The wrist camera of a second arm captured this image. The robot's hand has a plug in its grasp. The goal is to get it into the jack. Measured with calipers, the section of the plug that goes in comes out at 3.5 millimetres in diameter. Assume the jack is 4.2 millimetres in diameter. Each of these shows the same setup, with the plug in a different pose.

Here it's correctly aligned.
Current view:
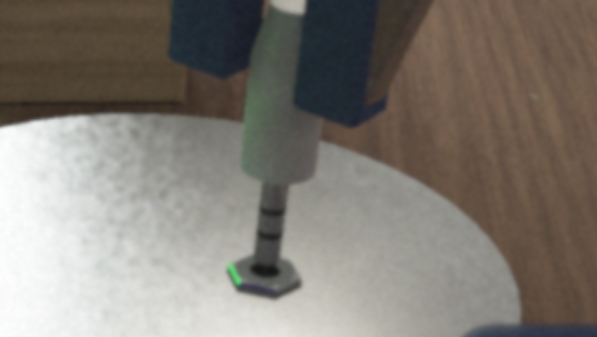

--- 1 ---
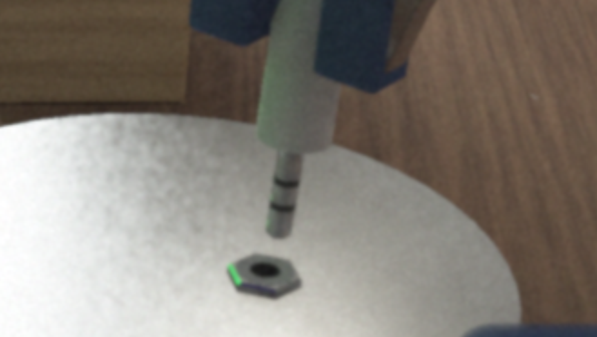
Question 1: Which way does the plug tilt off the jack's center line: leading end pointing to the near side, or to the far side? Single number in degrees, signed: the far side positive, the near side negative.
-3
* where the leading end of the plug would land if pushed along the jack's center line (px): x=274, y=262
